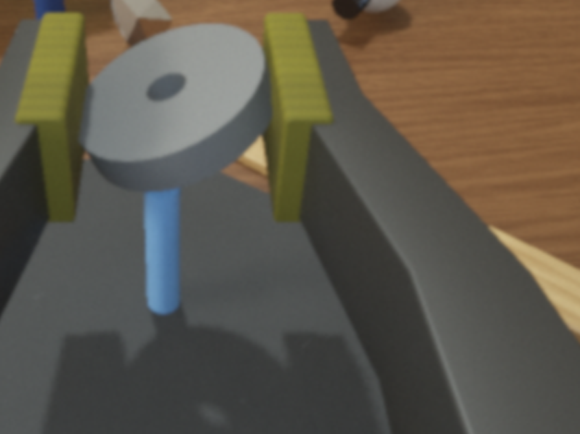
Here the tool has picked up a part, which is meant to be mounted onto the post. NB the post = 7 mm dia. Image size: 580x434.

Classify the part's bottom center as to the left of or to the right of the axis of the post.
Right

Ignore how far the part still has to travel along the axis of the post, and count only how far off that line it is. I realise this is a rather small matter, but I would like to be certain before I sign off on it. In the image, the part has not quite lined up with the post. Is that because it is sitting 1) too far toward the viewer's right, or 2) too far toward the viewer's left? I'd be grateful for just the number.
1

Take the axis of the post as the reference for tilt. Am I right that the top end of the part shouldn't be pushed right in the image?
No

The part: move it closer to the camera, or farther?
Closer

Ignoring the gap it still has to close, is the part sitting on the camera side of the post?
No

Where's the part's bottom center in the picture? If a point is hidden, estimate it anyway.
(182, 118)

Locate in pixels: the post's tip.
(162, 185)

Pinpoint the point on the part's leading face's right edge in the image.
(276, 89)

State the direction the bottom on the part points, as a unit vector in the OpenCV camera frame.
[0.37, 0.74, 0.57]

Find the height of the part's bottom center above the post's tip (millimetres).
15.2 mm

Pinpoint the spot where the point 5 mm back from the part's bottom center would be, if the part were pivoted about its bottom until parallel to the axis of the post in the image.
(182, 97)

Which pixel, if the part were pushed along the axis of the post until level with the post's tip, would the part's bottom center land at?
(181, 180)
